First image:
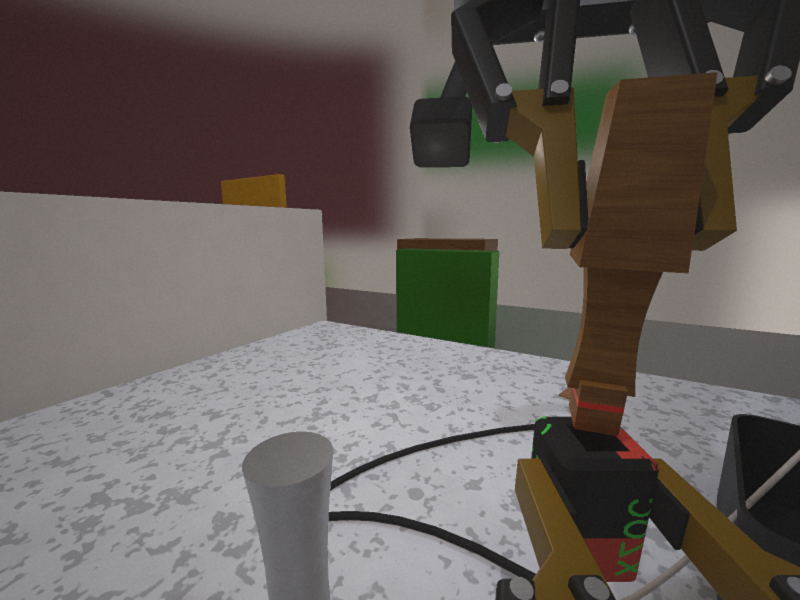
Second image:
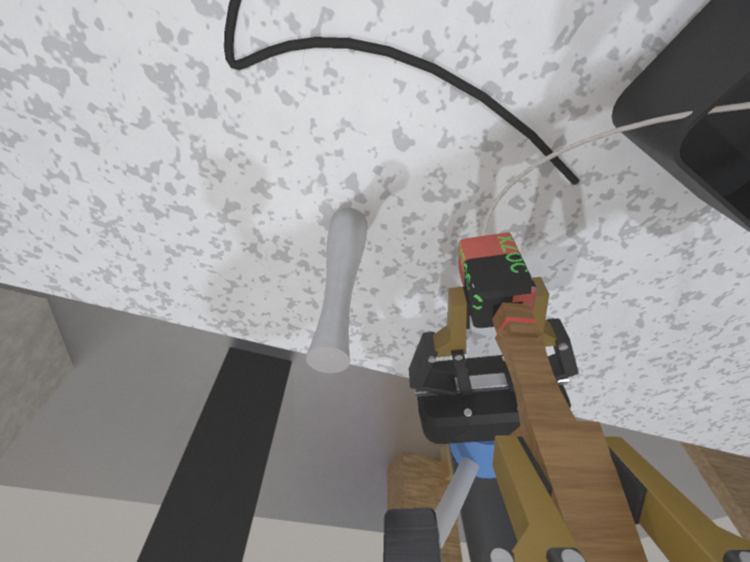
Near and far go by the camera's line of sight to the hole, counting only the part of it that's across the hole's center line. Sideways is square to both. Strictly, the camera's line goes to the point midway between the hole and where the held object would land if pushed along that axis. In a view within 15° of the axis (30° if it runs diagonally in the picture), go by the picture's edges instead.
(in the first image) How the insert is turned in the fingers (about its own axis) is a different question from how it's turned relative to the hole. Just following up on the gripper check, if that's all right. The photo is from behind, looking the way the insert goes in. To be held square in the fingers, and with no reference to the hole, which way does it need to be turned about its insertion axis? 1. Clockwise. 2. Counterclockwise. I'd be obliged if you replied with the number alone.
2
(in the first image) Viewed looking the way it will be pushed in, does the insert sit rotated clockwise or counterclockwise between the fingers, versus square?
clockwise
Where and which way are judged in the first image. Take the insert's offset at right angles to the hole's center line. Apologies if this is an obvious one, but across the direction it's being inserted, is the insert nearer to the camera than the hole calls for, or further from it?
further
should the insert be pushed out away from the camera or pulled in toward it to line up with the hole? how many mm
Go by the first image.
pulled in toward the camera, 3.6 mm
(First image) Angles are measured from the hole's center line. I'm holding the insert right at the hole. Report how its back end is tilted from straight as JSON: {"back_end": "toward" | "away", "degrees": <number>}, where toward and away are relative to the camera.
{"back_end": "toward", "degrees": 3.0}
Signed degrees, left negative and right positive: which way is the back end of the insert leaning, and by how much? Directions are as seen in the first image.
+1.7°
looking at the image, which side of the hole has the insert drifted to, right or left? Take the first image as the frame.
left
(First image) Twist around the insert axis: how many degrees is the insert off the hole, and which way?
17.1°, clockwise
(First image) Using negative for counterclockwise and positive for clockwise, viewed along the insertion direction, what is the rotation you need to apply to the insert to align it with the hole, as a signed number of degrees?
-17.1°
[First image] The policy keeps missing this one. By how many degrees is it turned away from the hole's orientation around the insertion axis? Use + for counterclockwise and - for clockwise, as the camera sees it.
-17.1°
